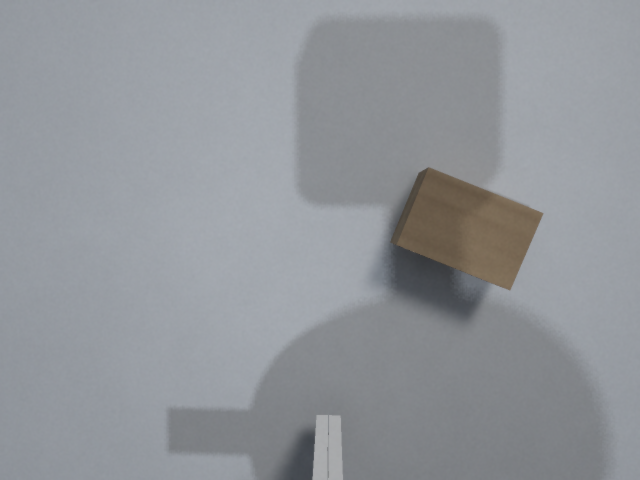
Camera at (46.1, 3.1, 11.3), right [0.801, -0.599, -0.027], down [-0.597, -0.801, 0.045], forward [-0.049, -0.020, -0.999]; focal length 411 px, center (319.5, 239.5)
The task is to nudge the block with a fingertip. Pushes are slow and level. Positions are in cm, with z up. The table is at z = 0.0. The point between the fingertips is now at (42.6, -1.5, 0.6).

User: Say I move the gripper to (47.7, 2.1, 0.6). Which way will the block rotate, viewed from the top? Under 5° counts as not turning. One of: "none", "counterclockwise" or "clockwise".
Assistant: clockwise

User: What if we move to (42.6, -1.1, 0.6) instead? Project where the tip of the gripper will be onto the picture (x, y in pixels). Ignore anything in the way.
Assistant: (319, 424)

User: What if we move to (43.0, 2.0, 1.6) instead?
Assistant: (253, 334)
